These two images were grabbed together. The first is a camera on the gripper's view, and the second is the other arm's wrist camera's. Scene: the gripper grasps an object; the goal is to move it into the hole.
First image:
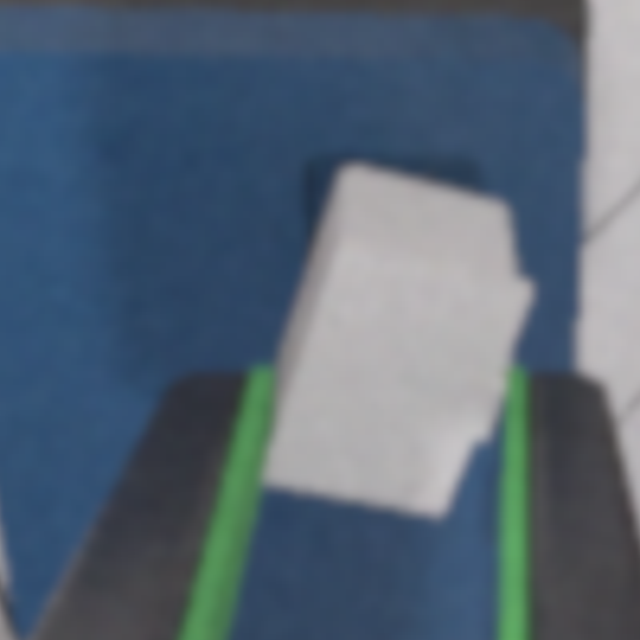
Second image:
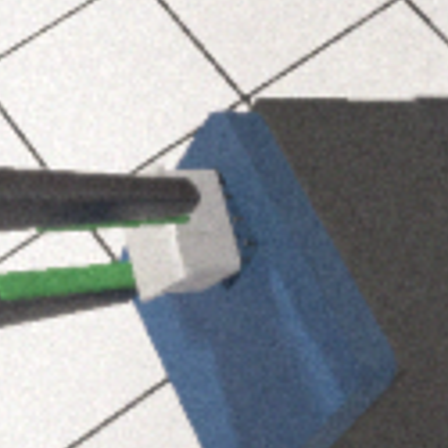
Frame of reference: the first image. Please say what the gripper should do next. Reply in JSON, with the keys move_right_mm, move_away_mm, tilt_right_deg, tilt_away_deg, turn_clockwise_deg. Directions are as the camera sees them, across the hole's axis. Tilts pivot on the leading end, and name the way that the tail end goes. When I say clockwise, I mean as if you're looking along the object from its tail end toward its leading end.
{"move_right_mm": 0.0, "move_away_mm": -0.1, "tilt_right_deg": -3, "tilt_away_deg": -1, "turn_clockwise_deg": -18}
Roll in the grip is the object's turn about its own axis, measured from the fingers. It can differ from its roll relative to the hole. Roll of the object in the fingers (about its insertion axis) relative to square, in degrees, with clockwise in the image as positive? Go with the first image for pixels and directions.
18.0°
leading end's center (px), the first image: [393, 285]
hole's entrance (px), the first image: [395, 264]
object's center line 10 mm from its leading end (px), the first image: [392, 353]
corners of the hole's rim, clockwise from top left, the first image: [302, 154], [481, 156], [480, 364], [314, 365]
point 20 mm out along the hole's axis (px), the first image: [379, 399]
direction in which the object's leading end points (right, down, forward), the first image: [-0.16, -0.50, 0.85]
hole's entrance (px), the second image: [221, 229]
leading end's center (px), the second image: [208, 230]
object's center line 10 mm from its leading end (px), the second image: [168, 232]
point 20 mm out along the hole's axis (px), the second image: [137, 235]
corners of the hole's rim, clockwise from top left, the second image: [215, 164], [260, 248], [226, 293], [184, 210]
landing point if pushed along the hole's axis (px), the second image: [221, 229]
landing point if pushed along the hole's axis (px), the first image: [395, 264]
